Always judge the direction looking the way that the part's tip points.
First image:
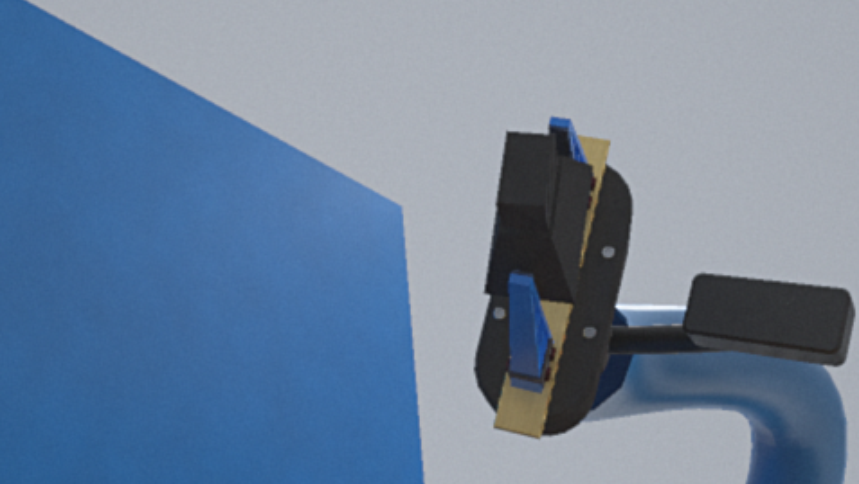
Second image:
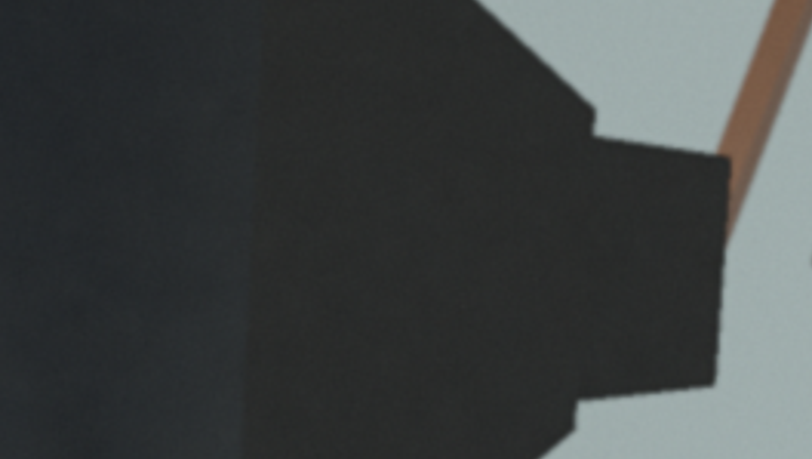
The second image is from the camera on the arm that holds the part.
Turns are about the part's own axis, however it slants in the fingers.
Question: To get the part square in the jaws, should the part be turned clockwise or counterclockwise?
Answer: Counterclockwise
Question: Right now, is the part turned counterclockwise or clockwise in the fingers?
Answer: Clockwise
